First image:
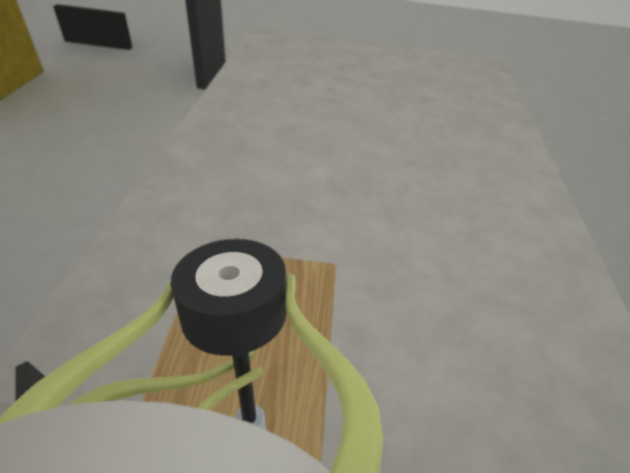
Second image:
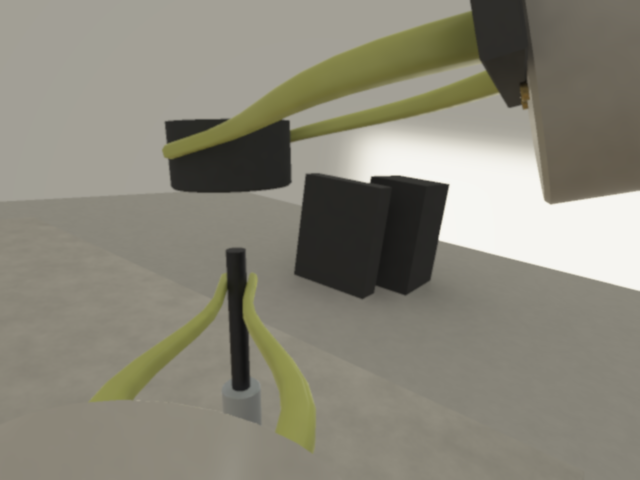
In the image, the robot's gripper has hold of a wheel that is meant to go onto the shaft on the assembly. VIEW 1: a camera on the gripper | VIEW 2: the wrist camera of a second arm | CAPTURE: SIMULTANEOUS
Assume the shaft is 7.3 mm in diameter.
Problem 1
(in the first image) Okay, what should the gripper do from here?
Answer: It's lined up and straight, so guide it straight on.
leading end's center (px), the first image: [234, 314]
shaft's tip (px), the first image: [239, 350]
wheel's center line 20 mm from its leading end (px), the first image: [229, 276]
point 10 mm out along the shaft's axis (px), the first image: [237, 335]
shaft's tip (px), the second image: [235, 249]
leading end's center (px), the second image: [232, 185]
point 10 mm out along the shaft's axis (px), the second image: [234, 222]
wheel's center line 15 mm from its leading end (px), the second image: [230, 141]
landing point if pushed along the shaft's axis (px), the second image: [235, 249]
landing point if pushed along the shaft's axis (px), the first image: [239, 350]
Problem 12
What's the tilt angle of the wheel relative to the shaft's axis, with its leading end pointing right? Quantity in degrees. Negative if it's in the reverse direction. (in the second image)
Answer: 1
